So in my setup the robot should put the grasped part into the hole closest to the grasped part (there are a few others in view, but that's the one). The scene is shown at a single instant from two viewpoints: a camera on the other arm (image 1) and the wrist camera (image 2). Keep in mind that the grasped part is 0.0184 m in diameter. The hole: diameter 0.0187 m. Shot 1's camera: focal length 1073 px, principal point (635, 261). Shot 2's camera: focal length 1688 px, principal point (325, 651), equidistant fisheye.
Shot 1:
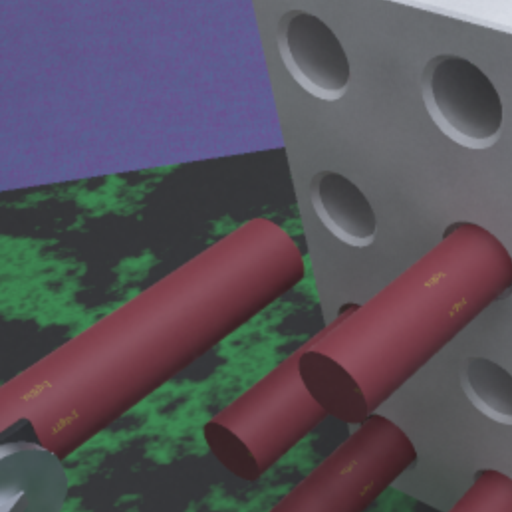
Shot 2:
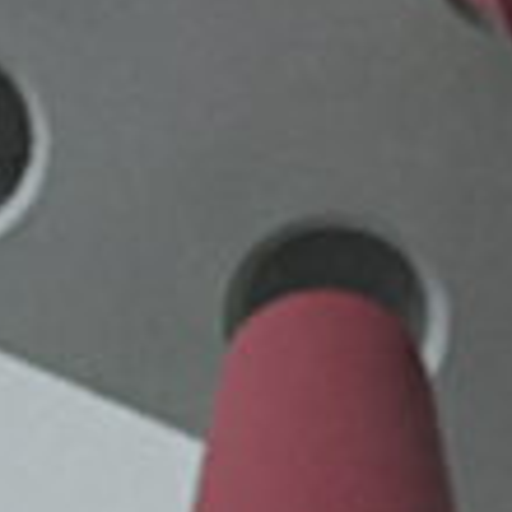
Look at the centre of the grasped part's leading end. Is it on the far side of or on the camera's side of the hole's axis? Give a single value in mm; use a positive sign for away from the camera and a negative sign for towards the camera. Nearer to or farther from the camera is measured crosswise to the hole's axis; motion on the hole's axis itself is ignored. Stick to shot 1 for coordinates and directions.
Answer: 0.1
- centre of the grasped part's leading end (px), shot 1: (275, 251)
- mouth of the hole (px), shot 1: (342, 209)
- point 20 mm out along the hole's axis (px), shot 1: (285, 250)
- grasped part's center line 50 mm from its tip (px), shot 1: (97, 377)
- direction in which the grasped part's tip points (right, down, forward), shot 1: [0.50, -0.52, 0.69]
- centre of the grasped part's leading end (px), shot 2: (323, 396)
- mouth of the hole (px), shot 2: (335, 322)
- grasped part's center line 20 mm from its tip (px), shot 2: (323, 478)
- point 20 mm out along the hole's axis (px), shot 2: (336, 384)
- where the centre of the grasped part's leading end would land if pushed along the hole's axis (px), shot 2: (324, 326)
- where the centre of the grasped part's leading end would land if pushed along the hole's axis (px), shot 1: (340, 205)
